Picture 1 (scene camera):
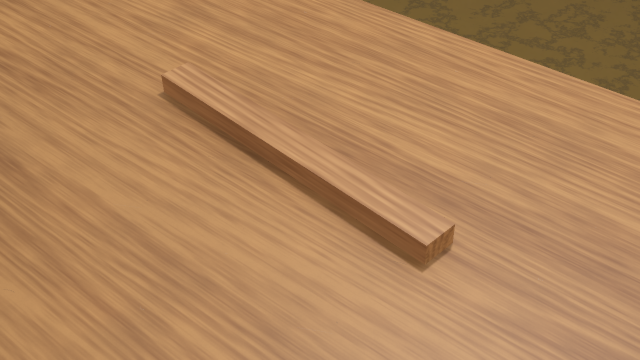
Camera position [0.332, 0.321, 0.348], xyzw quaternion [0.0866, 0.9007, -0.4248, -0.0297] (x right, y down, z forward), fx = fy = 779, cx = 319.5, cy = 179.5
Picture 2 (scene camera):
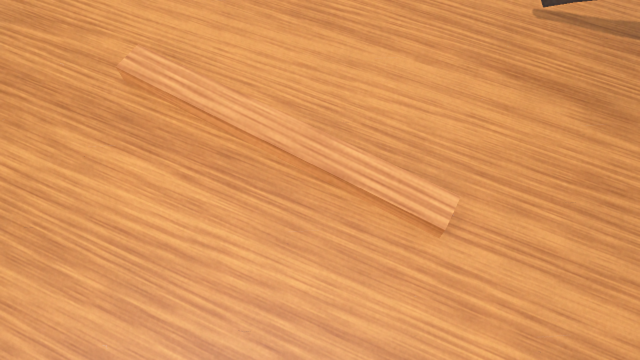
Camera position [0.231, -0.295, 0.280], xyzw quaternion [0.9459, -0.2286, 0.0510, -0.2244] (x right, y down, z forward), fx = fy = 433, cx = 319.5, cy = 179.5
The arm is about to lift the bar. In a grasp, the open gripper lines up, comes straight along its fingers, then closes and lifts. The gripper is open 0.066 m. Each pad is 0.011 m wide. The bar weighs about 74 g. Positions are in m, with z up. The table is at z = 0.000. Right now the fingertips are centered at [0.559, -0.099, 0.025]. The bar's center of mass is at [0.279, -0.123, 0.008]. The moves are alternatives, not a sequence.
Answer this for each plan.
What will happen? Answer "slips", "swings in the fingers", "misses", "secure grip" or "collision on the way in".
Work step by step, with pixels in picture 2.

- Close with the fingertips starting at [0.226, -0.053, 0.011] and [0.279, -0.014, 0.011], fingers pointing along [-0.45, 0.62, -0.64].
Open fingertips: [174, 89] and [220, 33]
Their height above the table: 0.011 m
Way in: a finger hits the bar at [186, 92].
Answer: collision on the way in

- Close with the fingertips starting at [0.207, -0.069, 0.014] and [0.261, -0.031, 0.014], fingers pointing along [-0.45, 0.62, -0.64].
Open fingertips: [156, 111] and [206, 51]
Their height above the table: 0.014 m
Way in: clear.
The fingers overlap it by 0.010 m from their tips.
Width at the pads: 0.027 m
Once gripped, the pads press on it head-on.
Weight: about 74 g
Center of mass: [275, 132]
The pads can hold that.
Answer: secure grip

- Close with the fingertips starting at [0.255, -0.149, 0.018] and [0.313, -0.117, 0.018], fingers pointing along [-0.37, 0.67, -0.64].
Open fingertips: [257, 167] and [312, 102]
Their height above the table: 0.018 m
Way in: clear.
The fingers overlap it by 0.004 m from their tips.
Width at the pads: 0.027 m
Once gripped, the pads press on it about 5° from head-on.
Weight: about 74 g
Center of mass: [275, 132]
The pads can hold that.
Answer: secure grip
